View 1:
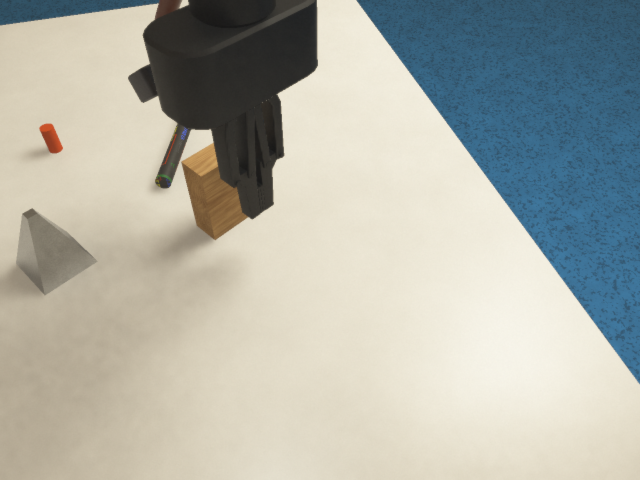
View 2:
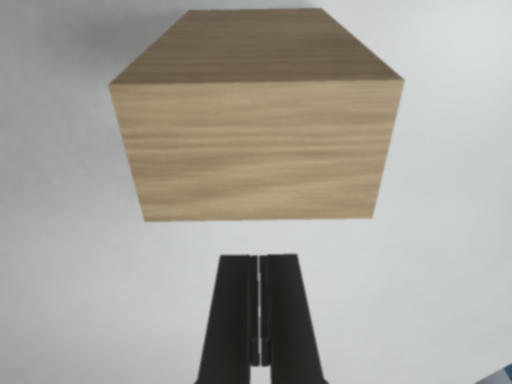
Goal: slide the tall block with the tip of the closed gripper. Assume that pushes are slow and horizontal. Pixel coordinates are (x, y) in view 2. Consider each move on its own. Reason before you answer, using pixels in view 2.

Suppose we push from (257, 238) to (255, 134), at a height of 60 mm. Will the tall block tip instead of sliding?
Center of mass: (256, 86)
The push is 60 mm up, and the edge of the base is 14 mm past the center of mass.
Tipping takes table friction over about 0.2, and most tables have more.
Answer: Yes.

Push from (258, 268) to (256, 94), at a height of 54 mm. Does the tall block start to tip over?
Center of mass: (256, 86)
The push is 54 mm up, and the edge of the base is 14 mm past the center of mass.
Tipping takes table friction over about 0.3, and most tables have more.
Answer: Yes
